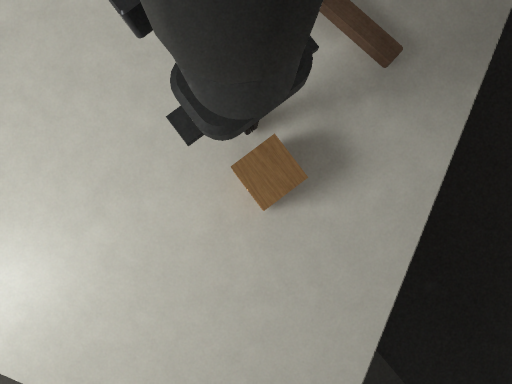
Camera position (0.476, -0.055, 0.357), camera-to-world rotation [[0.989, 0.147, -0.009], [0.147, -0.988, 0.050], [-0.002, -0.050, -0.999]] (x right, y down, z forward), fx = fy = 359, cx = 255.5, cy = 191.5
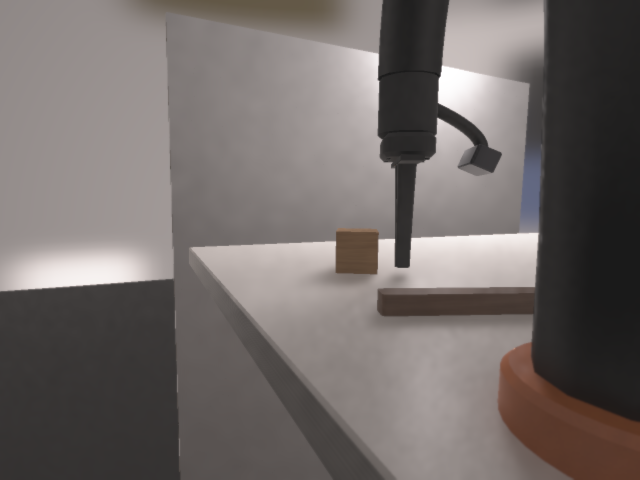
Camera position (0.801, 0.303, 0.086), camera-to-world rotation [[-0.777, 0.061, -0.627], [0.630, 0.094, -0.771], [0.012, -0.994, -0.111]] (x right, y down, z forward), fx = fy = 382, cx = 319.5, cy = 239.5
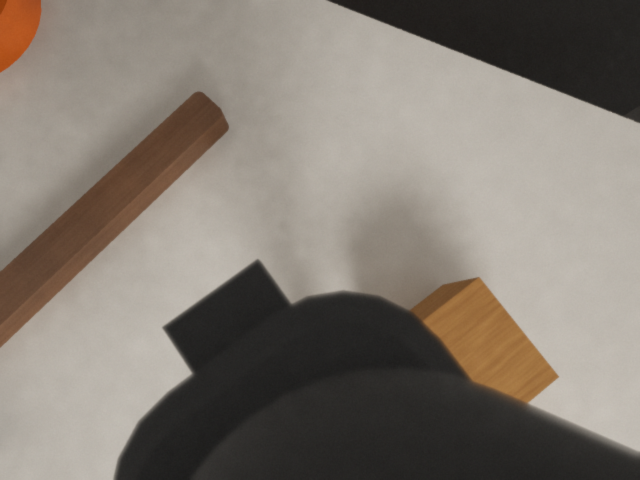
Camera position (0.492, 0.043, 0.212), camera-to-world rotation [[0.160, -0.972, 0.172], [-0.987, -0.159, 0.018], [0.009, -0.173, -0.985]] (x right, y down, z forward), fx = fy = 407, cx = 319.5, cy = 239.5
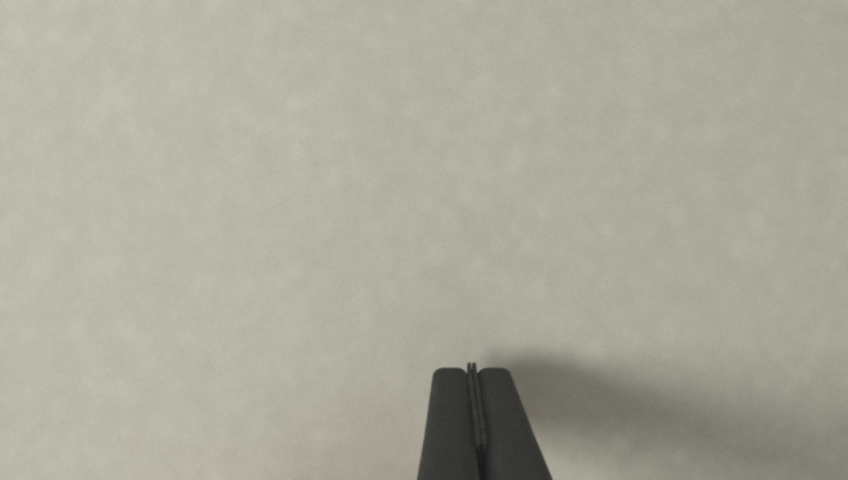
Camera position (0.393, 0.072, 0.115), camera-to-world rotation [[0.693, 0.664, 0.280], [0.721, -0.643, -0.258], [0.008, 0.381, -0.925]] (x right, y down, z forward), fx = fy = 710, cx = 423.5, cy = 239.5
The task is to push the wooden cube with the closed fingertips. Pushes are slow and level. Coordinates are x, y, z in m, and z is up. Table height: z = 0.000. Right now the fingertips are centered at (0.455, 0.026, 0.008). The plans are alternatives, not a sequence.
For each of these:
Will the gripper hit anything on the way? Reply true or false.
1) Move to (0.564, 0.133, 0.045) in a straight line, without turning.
false
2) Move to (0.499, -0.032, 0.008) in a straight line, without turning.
true
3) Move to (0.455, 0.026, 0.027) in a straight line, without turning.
false
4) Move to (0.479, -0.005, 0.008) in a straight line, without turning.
true
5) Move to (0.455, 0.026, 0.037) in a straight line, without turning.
false
